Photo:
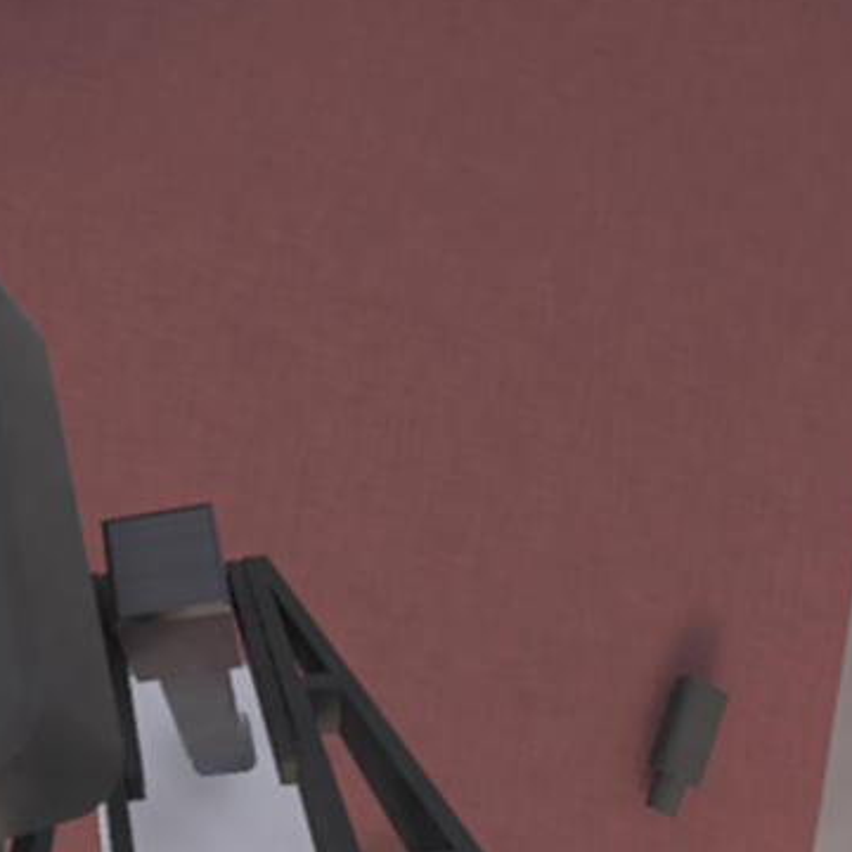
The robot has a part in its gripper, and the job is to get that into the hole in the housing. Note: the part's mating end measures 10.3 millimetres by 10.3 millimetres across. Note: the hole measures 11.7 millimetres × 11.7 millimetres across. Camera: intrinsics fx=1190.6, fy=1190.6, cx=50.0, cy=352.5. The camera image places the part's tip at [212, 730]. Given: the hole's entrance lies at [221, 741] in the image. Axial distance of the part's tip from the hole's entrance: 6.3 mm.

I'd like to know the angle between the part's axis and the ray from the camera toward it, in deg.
15
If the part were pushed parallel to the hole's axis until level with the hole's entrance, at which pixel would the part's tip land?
[210, 741]
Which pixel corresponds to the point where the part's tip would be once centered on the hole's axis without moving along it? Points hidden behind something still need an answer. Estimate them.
[222, 730]
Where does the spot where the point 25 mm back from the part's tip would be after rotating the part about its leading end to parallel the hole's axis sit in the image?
[219, 678]
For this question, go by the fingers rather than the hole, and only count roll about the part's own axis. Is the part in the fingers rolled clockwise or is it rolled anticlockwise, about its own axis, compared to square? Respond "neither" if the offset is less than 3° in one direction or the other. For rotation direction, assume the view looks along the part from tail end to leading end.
neither
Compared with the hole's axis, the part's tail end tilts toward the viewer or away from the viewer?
Toward
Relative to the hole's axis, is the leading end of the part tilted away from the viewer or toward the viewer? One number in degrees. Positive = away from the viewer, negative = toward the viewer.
5
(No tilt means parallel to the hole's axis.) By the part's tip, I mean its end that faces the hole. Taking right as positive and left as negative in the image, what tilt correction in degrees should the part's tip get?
-6°
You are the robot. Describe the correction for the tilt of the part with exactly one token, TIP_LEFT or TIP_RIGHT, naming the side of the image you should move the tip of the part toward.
TIP_LEFT
